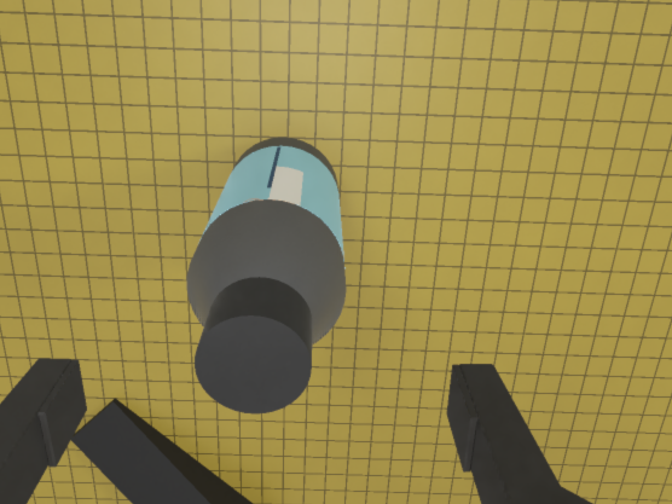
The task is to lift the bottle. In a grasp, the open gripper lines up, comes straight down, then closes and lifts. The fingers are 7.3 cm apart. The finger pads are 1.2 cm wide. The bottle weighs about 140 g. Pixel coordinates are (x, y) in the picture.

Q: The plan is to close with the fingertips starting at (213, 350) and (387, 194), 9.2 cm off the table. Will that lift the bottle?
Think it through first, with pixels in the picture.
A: Way in: clear.
The fingers overlap it by 3.9 cm from their tips.
Width at the pads: 4.5 cm
Once gripped, the pads press on it about 30° from head-on.
Weight: about 140 g
Center of mass: (274, 242), 0.3 cm horizontally from the middle of where it's gripped
The pads can hold that.
Answer: Yes
